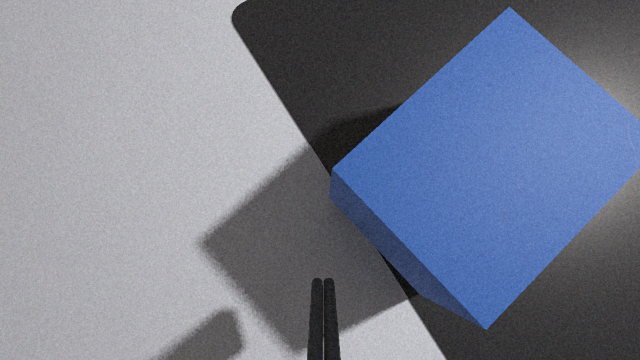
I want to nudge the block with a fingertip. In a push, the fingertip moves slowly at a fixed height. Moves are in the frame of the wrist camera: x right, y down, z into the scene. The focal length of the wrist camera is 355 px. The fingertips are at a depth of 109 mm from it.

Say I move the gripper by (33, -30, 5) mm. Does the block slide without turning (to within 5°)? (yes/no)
yes

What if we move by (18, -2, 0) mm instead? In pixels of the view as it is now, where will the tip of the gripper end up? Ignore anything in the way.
(382, 297)

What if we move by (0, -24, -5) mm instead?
(323, 228)

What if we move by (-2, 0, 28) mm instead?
(316, 279)
